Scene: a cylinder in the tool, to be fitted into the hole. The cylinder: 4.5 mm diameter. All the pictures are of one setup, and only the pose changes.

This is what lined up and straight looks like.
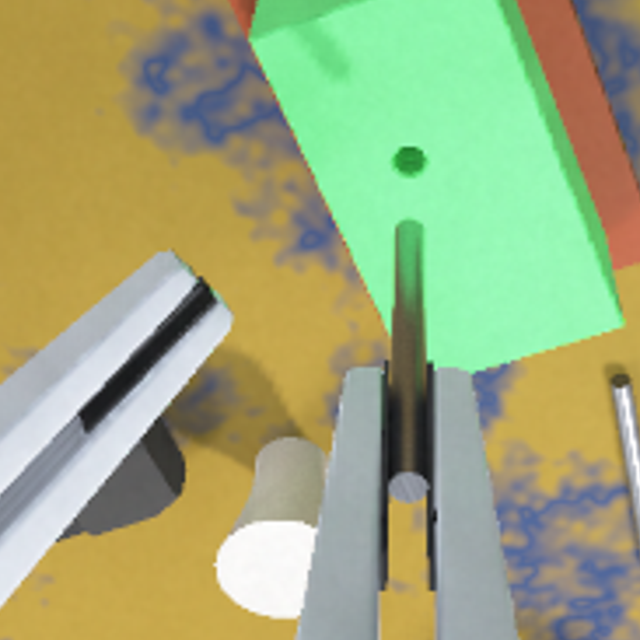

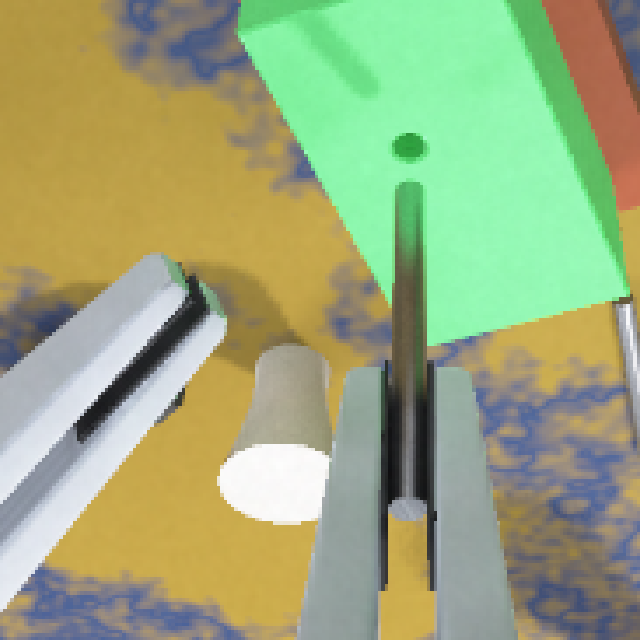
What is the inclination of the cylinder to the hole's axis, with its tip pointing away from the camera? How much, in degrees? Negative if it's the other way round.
0

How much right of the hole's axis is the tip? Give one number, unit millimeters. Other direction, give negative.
+0.1

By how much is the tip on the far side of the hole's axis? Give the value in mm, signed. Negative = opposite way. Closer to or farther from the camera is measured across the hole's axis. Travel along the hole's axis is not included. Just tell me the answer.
-2.3

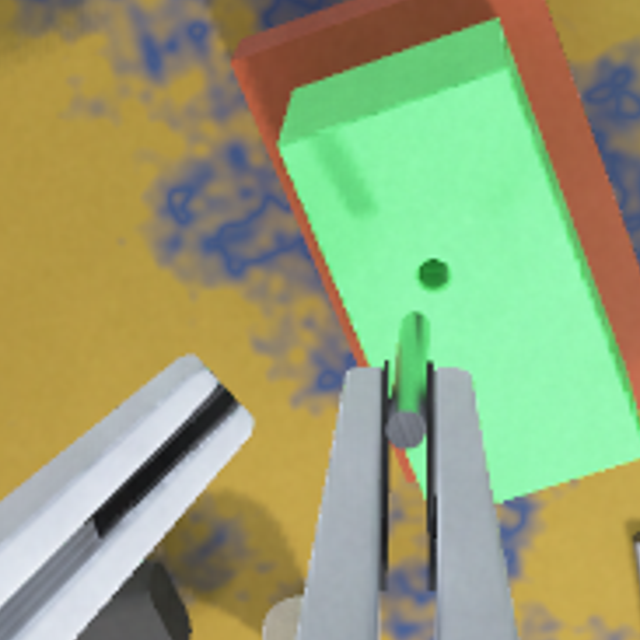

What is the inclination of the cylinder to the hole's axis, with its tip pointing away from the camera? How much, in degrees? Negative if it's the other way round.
+14

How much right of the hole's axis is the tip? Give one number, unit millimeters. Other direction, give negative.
-2.9

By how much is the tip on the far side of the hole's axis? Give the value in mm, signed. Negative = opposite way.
+1.1

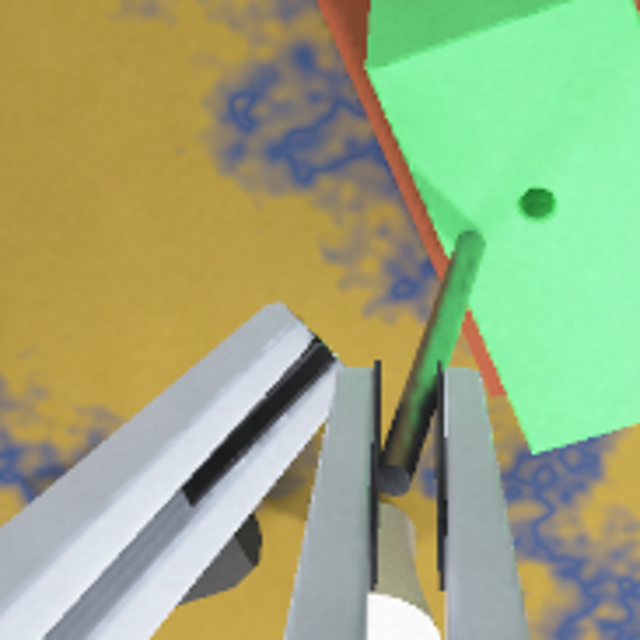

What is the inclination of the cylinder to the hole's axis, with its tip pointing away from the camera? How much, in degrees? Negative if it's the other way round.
+2

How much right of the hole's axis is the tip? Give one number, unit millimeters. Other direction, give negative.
-10.4

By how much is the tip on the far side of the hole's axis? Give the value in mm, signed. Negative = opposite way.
+5.1

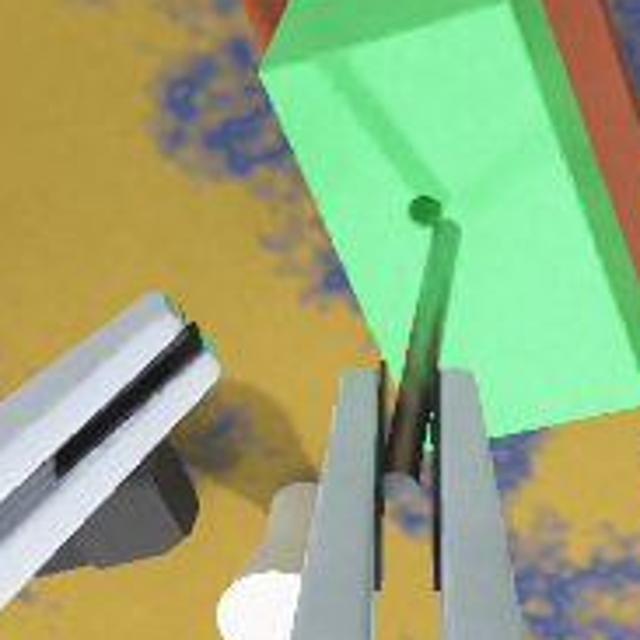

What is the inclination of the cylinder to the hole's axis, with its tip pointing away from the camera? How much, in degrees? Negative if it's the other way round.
-1

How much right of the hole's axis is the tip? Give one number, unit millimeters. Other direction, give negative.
+3.7

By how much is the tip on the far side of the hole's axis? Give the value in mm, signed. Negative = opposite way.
+0.4

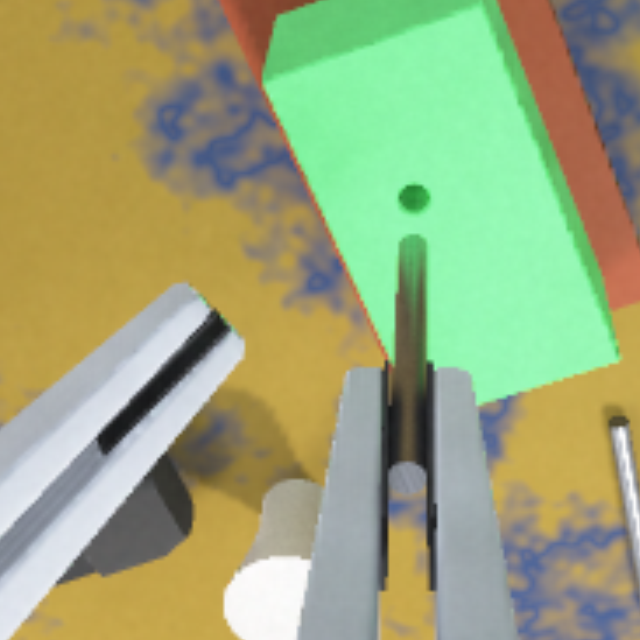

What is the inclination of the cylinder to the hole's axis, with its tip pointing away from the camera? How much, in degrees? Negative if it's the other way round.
+1

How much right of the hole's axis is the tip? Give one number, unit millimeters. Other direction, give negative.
-0.2

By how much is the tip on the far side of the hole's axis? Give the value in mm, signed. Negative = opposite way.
-6.9

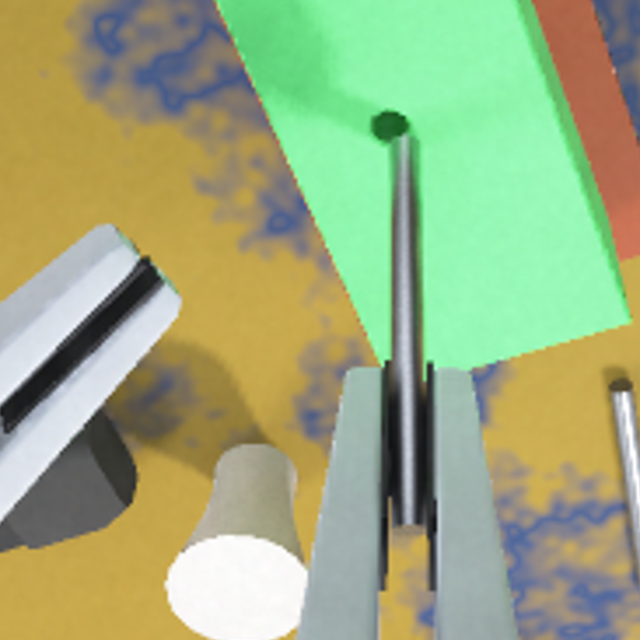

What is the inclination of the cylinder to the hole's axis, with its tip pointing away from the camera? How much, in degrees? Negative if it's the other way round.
-28

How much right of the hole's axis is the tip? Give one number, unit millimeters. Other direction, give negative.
+2.1

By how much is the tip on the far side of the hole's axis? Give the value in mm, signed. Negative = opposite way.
+1.8

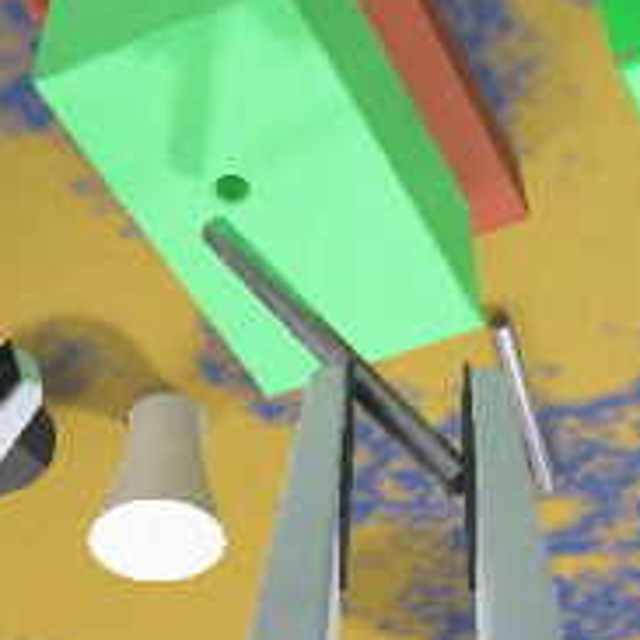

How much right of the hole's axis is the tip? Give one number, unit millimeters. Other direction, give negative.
-2.1

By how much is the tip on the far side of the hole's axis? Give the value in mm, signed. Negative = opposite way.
+1.1
